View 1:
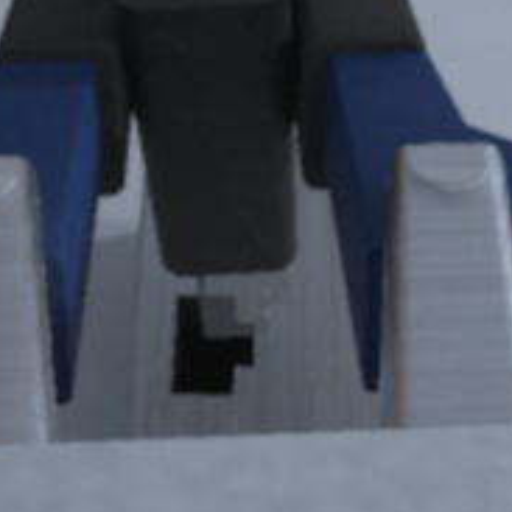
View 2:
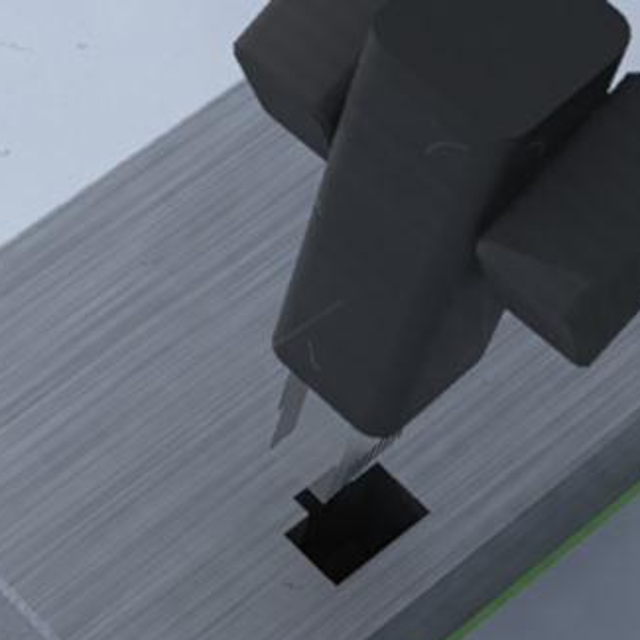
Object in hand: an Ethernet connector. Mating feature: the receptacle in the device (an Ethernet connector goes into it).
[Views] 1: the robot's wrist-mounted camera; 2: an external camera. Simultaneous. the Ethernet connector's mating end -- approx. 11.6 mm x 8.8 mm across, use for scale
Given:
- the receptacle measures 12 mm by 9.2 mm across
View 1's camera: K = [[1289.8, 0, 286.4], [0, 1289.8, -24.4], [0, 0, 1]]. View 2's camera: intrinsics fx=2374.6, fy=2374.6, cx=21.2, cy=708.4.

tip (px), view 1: [235, 286]
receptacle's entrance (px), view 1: [204, 343]
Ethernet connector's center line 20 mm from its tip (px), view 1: [225, 184]
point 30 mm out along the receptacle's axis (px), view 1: [199, 202]
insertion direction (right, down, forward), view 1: [-0.03, 0.66, 0.75]
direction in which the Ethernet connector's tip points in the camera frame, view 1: [0.02, 0.66, 0.75]
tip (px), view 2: [341, 439]
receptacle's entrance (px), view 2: [357, 523]
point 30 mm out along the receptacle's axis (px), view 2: [420, 335]
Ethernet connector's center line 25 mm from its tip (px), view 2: [404, 278]
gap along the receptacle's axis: 11 mm
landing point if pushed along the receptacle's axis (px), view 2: [321, 505]
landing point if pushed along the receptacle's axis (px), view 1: [235, 334]
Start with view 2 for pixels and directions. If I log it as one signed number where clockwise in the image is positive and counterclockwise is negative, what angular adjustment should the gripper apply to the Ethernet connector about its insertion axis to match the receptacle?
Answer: 3°
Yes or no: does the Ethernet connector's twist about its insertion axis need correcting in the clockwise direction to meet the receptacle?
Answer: Yes
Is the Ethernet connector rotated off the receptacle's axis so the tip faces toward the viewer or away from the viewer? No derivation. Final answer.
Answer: away
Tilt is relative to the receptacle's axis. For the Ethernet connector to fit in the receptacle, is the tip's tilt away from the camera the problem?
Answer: Yes
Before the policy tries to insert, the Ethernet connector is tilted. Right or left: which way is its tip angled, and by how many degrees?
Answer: Left, 2 degrees
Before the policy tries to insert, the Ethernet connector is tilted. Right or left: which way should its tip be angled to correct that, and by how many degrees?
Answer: Right, 2 degrees
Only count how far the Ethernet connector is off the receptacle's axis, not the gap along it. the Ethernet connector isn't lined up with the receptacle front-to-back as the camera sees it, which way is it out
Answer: back, away from the camera
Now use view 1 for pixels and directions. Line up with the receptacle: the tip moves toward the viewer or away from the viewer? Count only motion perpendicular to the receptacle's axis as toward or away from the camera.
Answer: toward
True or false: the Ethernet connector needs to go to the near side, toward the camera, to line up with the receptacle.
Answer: True
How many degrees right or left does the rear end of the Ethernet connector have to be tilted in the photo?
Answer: 3° right.
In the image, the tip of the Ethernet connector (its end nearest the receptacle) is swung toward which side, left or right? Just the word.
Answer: right
